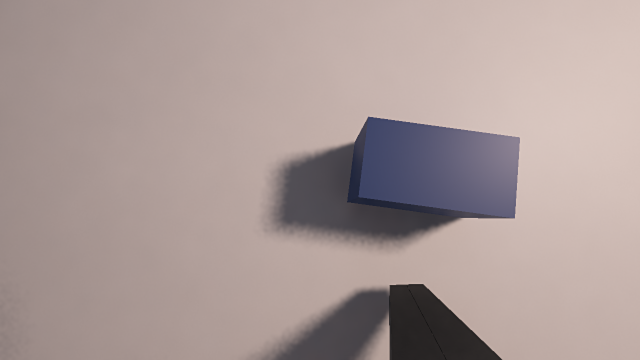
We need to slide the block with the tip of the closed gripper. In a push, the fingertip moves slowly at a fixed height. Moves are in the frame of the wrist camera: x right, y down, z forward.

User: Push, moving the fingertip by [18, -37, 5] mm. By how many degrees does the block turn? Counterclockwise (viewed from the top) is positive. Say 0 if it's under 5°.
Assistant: 20
